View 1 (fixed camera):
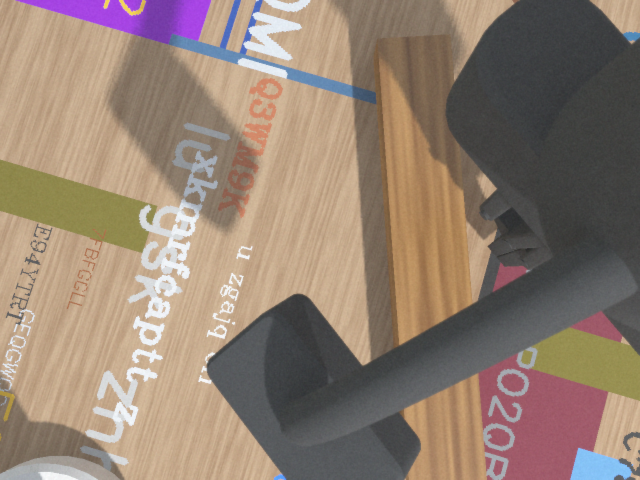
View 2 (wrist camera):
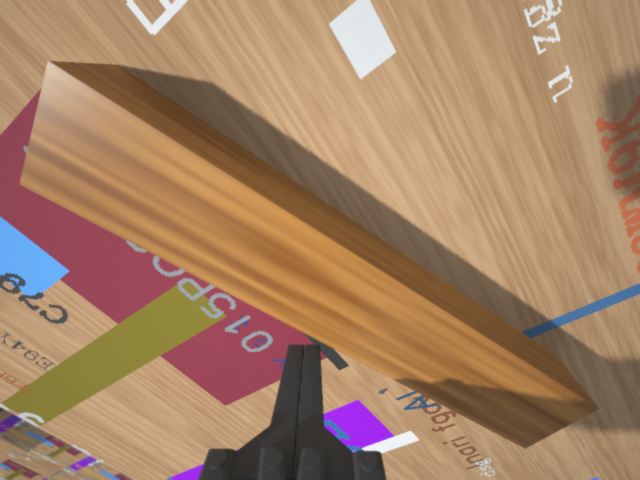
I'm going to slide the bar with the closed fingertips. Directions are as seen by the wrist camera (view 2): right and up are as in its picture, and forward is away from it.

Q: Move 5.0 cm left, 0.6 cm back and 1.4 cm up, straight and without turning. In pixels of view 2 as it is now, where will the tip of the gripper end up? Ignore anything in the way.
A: [172, 322]

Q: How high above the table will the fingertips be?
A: 1.4 cm

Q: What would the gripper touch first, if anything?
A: Nothing
